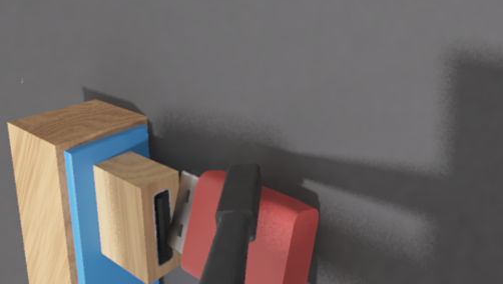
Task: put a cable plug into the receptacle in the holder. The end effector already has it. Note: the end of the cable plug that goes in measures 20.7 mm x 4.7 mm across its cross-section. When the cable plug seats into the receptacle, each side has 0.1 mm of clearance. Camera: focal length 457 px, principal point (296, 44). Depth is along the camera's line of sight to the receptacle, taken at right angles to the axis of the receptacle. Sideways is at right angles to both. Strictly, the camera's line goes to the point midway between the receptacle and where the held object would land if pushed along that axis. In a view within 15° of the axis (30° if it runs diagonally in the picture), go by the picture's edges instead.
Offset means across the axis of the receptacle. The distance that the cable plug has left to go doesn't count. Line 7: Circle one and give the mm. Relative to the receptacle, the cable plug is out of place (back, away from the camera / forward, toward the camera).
Back, away from the camera, 2 mm
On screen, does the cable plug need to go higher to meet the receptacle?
No
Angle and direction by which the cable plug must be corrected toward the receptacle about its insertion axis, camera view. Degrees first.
19° counterclockwise
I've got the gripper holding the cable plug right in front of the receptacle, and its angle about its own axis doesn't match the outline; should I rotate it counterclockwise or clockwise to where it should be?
Rotate it 19° counterclockwise.
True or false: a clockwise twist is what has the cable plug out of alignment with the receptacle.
True
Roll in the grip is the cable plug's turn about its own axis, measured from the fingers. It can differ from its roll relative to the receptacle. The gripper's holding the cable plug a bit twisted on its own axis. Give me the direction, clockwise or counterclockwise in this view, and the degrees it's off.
Clockwise, 24°
